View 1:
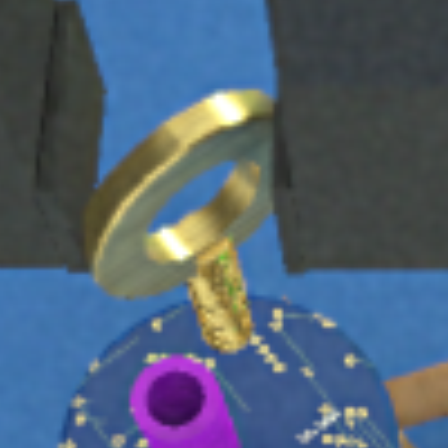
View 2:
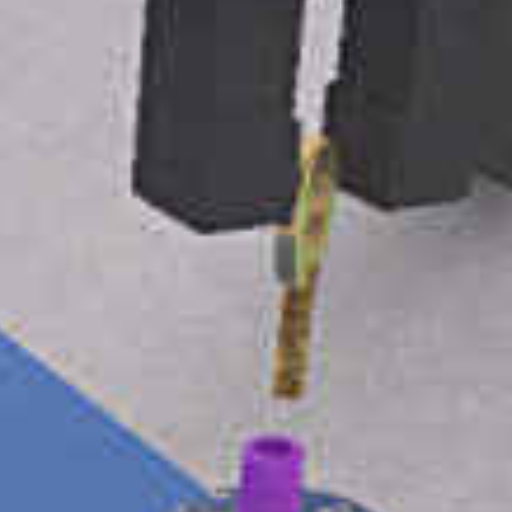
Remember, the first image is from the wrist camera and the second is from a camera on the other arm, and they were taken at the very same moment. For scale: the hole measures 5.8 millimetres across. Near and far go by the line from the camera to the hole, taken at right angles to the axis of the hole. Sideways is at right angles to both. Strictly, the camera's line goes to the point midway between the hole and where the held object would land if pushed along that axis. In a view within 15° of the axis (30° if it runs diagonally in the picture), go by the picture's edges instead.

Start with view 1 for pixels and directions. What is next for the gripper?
Shift the gripped eye bolt 7.0 mm to the left and 2.7 mm nearer to the camera. Then guide it straight in.

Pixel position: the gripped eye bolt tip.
[227, 329]

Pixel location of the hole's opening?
[175, 398]

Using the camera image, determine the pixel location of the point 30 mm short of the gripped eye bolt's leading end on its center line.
[188, 182]

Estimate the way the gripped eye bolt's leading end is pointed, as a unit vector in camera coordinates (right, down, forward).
[0.01, 0.46, 0.89]

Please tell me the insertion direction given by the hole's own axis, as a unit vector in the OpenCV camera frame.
[0.03, 0.47, 0.88]

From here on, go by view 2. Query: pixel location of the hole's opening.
[273, 448]

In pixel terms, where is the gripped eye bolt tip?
[287, 394]

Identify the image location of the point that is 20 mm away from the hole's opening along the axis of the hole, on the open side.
[284, 313]

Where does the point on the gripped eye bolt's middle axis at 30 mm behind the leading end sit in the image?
[309, 192]

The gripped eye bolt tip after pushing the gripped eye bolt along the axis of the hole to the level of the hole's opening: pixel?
[284, 425]

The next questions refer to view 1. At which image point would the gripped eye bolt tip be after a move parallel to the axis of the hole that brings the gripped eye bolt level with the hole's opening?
[234, 348]
